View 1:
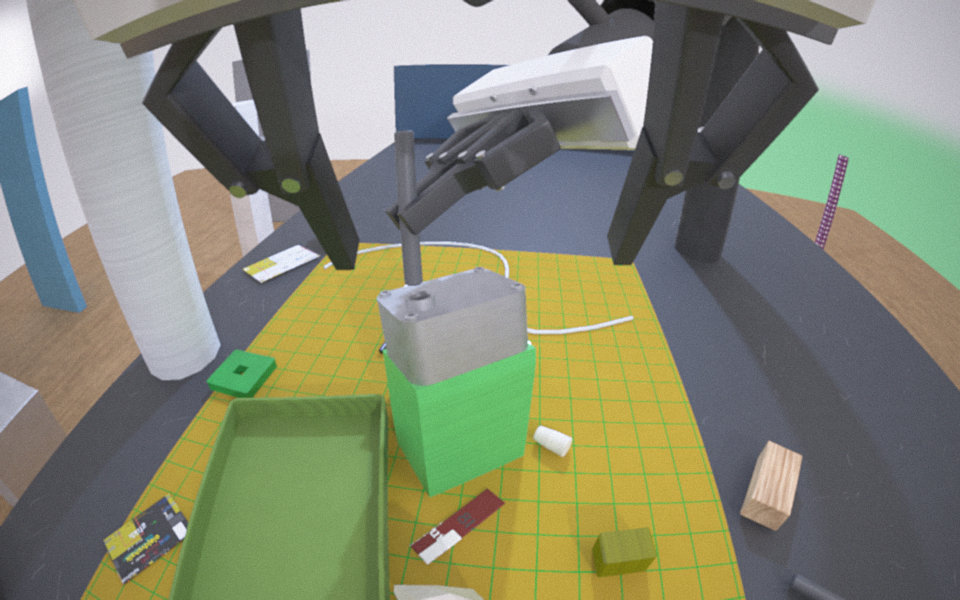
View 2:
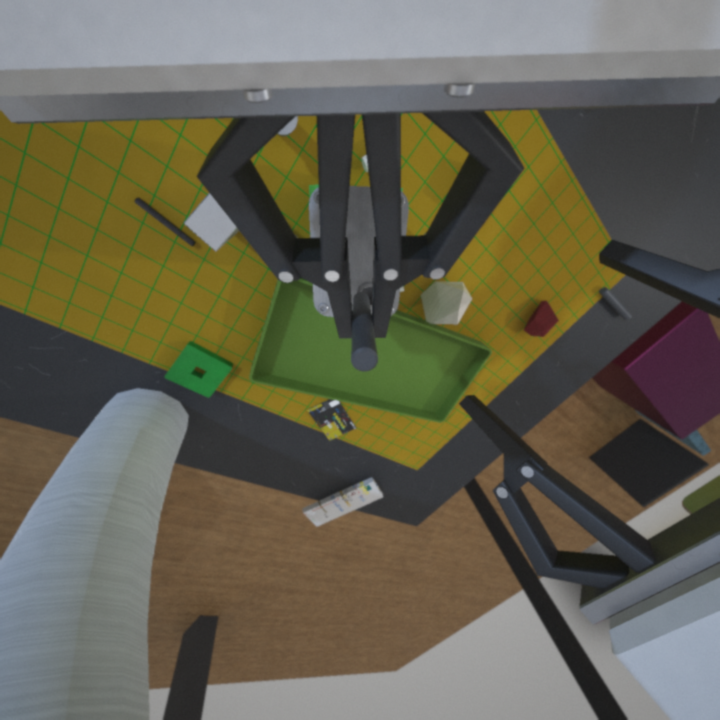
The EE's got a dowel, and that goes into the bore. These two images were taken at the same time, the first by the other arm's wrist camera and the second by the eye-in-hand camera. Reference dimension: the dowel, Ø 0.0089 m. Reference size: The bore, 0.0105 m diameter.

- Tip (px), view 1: (413, 283)
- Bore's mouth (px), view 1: (419, 295)
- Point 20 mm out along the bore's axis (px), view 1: (413, 255)
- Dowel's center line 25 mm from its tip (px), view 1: (409, 232)
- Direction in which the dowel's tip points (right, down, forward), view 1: [0.03, 0.94, 0.35]
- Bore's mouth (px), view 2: (369, 296)
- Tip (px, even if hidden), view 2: (361, 299)
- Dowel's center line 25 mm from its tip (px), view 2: (361, 314)
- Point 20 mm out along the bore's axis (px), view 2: (370, 309)
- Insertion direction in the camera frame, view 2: [0.00, -0.51, 0.86]
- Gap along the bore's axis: 5 mm
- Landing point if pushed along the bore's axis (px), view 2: (361, 296)
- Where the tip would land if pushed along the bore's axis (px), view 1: (415, 293)
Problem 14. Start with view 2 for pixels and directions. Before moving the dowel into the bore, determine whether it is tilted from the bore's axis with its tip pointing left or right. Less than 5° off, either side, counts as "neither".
neither
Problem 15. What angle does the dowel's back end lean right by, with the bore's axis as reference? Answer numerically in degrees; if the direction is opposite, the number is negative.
1
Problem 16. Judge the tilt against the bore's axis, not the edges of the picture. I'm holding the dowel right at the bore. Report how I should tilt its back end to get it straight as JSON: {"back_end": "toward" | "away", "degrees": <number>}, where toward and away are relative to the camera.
{"back_end": "away", "degrees": 3}
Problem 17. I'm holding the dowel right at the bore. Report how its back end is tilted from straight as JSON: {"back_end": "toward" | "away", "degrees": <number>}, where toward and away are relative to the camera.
{"back_end": "toward", "degrees": 3}
